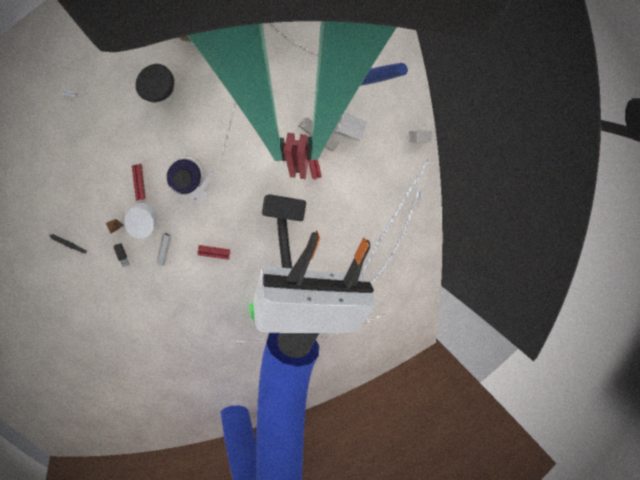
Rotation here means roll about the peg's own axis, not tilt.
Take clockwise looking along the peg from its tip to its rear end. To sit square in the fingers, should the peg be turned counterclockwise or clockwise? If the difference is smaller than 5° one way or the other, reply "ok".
clockwise
